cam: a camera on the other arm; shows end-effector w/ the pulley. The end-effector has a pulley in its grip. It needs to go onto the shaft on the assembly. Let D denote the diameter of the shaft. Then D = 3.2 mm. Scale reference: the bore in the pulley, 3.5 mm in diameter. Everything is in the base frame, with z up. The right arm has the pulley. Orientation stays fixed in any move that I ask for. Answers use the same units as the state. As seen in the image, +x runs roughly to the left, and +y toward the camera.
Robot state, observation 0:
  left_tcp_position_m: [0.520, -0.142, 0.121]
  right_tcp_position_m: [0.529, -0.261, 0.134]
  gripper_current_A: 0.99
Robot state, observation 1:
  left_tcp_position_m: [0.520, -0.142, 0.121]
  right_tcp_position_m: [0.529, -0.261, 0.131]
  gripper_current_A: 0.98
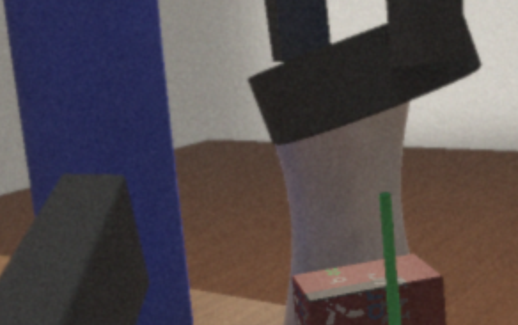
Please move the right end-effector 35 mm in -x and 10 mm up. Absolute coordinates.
[0.494, -0.261, 0.141]

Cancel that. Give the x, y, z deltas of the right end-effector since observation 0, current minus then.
[0.000, 0.000, -0.003]
